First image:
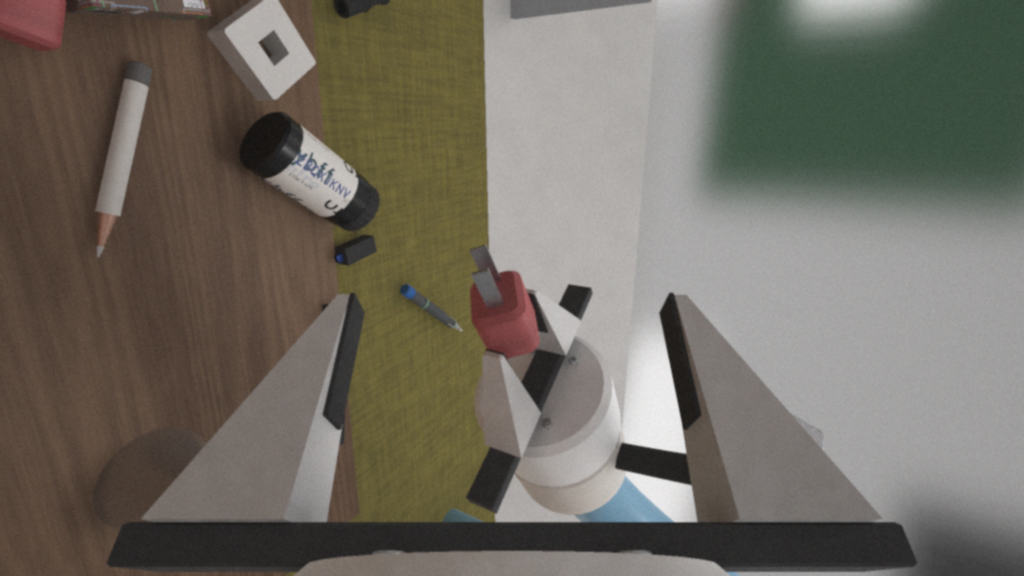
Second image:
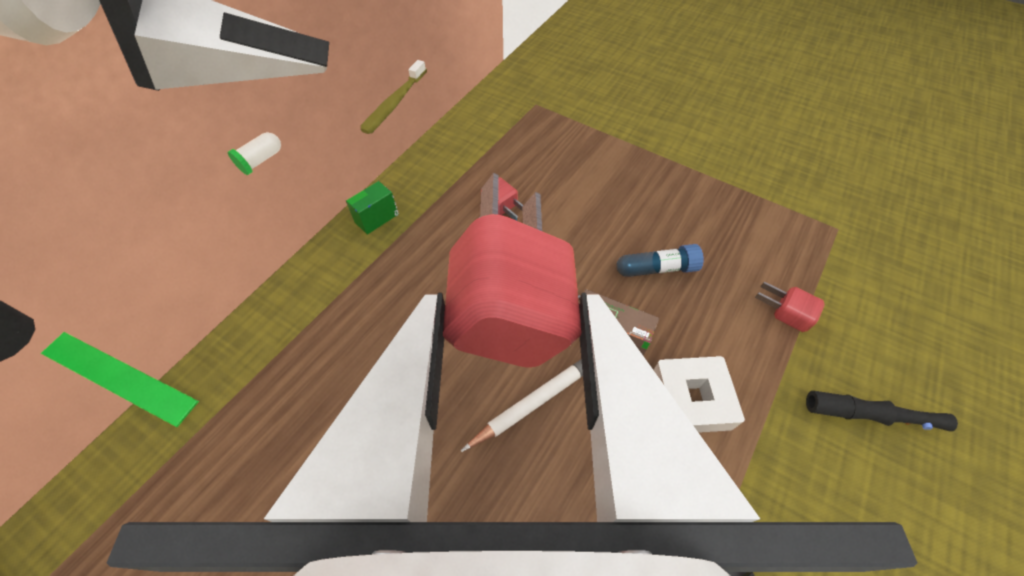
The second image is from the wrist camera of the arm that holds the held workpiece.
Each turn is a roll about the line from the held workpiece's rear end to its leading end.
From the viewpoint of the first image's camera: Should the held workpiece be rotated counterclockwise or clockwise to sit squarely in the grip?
Clockwise
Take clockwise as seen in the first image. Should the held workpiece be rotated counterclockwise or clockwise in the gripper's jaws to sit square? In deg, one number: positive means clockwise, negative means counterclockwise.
+31.6
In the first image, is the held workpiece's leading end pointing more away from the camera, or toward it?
Toward
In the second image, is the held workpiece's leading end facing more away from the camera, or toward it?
Away
